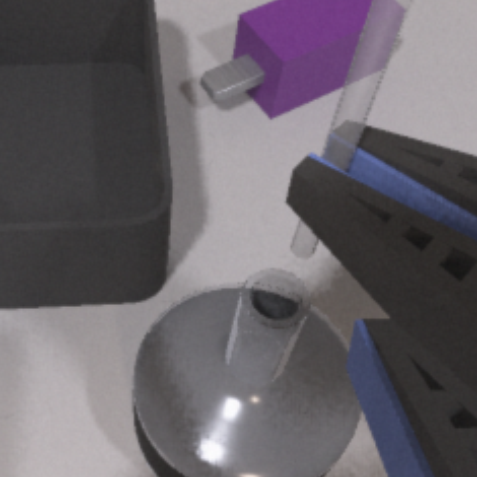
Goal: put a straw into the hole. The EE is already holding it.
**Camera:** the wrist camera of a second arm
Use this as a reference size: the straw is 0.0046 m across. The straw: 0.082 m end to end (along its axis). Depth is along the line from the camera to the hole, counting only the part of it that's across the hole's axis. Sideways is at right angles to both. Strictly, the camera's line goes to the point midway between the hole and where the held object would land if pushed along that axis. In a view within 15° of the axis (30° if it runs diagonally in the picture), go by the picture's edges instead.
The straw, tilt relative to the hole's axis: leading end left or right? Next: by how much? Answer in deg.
0.0°

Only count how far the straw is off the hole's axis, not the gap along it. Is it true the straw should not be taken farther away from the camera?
No

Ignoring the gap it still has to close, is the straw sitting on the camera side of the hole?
Yes

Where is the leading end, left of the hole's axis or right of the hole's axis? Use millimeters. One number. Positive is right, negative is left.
1.8

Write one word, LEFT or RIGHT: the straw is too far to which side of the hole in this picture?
RIGHT

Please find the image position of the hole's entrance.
(276, 296)

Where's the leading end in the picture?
(302, 248)

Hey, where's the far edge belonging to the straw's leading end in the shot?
(306, 239)

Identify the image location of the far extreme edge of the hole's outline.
(283, 276)

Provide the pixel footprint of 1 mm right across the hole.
4.6

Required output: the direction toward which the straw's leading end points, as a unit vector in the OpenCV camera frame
[-0.02, 0.46, 0.89]

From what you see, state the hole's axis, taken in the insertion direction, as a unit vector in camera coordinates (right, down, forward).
[-0.02, 0.45, 0.89]

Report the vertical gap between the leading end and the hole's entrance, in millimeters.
22.3 mm

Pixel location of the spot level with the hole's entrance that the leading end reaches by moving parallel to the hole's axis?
(281, 307)
